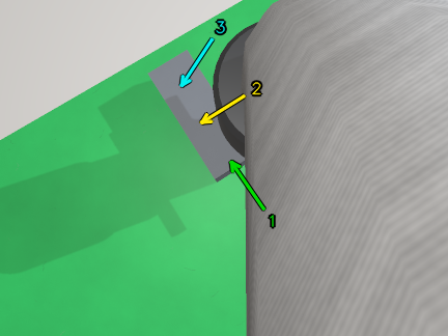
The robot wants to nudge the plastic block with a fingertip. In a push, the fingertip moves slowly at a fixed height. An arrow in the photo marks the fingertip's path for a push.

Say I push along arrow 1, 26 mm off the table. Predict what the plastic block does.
It slides along with almost no turn.

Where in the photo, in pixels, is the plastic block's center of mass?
(202, 119)

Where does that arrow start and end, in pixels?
From (263, 208) to (231, 162)
